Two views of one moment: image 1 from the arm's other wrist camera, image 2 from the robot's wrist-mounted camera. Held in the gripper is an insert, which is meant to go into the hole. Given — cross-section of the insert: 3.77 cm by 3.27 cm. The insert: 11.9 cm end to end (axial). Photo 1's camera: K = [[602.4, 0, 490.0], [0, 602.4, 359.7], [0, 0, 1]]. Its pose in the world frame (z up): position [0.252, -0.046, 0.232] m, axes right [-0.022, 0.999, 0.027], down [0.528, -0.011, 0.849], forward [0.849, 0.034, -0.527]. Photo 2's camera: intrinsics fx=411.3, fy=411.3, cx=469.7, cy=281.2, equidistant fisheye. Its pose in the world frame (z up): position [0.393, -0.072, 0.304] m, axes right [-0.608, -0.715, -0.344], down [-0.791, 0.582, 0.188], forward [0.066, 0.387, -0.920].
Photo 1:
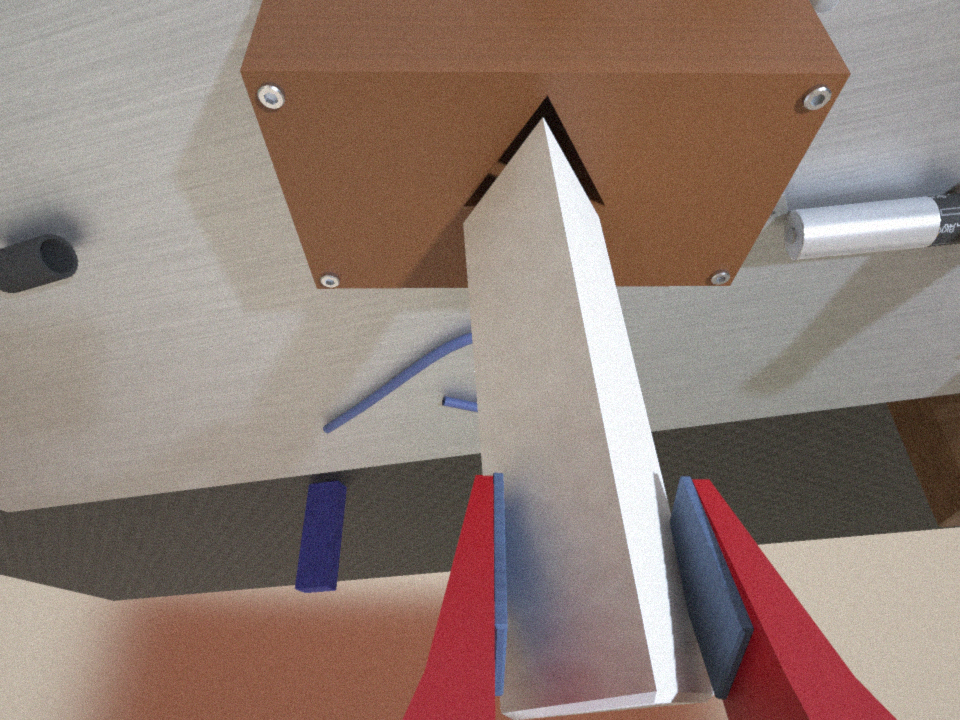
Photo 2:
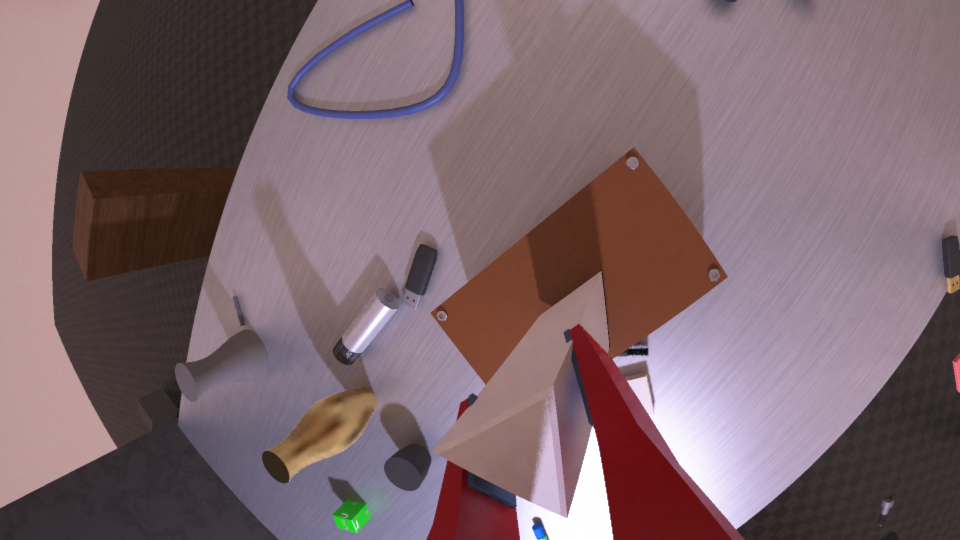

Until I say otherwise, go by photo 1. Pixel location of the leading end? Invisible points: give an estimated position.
[534, 186]

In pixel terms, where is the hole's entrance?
[538, 173]

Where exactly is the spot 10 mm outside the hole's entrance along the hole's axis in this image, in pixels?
[541, 200]

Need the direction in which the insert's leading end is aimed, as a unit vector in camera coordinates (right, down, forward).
[-0.08, -0.85, 0.53]

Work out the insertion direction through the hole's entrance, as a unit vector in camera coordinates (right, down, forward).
[-0.03, -0.85, 0.53]

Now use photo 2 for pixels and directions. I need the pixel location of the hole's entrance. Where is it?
[583, 311]

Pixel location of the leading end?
[583, 310]

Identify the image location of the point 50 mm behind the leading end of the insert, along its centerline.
[566, 349]

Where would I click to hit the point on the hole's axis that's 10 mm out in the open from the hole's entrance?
[581, 317]

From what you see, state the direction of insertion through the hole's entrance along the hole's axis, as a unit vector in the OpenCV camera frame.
[0.34, -0.19, 0.92]

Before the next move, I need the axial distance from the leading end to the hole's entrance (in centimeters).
0.4 cm

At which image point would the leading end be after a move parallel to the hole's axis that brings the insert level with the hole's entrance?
[584, 308]

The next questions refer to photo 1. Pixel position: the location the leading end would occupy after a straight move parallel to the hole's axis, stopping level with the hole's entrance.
[533, 176]

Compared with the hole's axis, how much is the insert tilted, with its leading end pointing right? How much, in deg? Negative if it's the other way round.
-3

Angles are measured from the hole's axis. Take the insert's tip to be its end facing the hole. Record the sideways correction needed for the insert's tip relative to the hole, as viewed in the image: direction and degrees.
Right, 3°

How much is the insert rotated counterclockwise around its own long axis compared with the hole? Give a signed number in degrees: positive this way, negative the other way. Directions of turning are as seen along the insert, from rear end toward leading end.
0

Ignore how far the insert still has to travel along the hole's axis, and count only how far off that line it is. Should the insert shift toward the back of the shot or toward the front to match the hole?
Toward the front

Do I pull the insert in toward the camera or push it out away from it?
Pull it in toward the camera, 1 mm.

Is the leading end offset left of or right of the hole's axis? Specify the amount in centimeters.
Left, 0.1 cm

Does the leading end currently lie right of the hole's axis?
No

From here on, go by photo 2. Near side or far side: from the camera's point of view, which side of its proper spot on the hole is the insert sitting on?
Near side

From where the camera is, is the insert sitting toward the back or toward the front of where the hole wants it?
front
